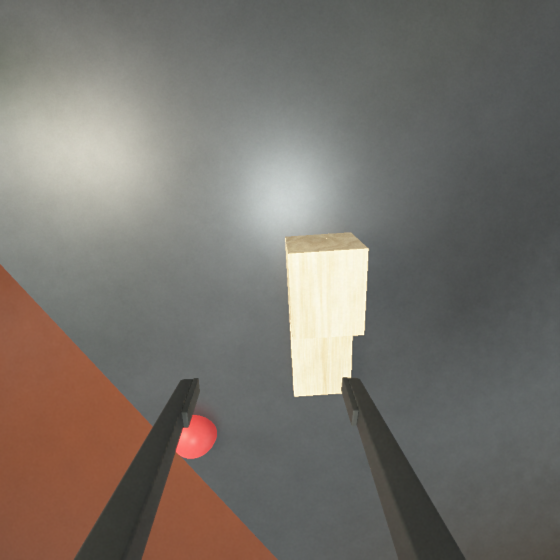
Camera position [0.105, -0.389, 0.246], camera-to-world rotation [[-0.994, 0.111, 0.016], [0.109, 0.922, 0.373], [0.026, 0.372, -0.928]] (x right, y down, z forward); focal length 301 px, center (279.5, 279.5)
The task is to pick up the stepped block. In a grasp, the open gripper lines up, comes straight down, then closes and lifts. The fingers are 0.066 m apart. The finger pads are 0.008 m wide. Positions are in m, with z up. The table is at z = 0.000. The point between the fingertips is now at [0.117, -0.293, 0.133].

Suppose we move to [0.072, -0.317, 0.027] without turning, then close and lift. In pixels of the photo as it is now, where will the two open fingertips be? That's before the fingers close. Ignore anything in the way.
[282, 255] and [369, 256]

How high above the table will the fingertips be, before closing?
0.027 m

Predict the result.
It's held firmly, and lifts cleanly.
